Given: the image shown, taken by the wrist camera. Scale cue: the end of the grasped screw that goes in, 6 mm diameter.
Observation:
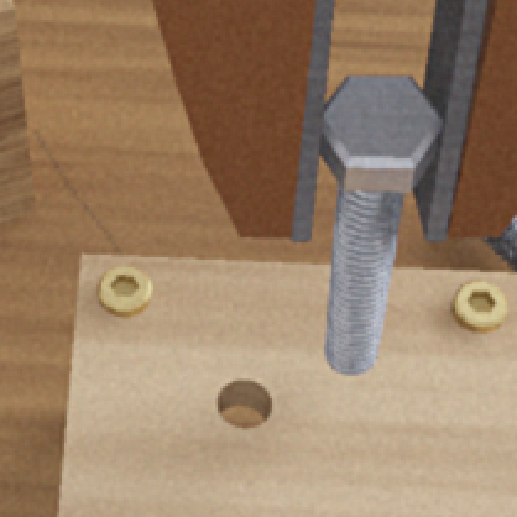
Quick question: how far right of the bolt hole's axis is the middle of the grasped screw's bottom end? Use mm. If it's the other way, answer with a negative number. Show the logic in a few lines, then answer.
Leading end at (350, 353), bolt hole at (244, 403)
Gap along the axis ≈ 5.9 mm
Pushed straight in, it lands at (343, 379)
Its miss has a component of 92.3 px right
Scale that way ≈ 8.98 px/mm
Offset = 92.3 / 8.98 = 10.3 mm
=> 10.3

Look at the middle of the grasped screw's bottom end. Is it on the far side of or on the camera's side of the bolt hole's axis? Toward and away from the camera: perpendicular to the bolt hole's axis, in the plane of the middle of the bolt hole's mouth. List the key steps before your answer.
Leading end at (350, 353), bolt hole at (244, 403)
Gap along the axis ≈ 5.9 mm
Pushed straight in, it lands at (343, 379)
Its miss has a component of 44.1 px away from the camera
Scale that way ≈ 7.78 px/mm
Offset = 44.1 / 7.78 = 5.7 mm
=> far side

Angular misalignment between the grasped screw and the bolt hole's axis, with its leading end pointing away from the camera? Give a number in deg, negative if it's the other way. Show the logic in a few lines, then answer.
If it were straight, the grasped screw would be seen about 31° from end-on
It's seen about 27° from end-on
Its tail end leans 31 - 27 = 4° towards the camera, so its leading end points away from the camera
=> 4

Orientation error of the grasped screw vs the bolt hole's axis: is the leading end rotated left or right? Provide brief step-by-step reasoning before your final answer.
Leading end at (350, 353)
30 mm back along its center line: (369, 204)
If it were straight, that would be at (394, 187)
The difference has a component of 21.7 px left
At about 11.16 px/mm, that's 21.7 / 11.16 = 1.9 mm
Its tail end leans asin(1.9 / 30) = 4° that way, so its leading end points right
=> right
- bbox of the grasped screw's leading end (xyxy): [324, 330, 377, 376]
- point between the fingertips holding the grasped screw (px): (360, 211)
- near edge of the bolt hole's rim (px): (239, 428)
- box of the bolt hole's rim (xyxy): [216, 379, 272, 428]
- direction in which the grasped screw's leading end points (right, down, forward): [0.08, 0.49, 0.87]
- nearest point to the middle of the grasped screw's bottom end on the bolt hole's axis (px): (248, 377)
